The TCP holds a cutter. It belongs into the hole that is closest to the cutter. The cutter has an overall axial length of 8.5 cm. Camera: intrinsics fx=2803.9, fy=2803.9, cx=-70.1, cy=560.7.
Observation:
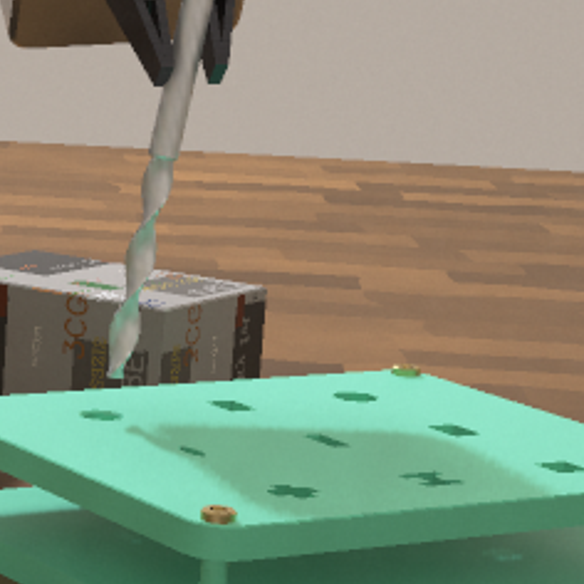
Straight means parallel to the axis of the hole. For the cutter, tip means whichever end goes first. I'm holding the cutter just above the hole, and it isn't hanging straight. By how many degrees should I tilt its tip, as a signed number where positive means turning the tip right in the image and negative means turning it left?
9°
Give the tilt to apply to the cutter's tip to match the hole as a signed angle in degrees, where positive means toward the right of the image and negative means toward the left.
+9°
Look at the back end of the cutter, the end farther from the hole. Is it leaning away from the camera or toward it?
Away
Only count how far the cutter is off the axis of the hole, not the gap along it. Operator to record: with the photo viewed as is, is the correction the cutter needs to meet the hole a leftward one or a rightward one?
Leftward
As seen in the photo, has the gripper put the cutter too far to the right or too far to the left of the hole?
It has put it too far to the right.
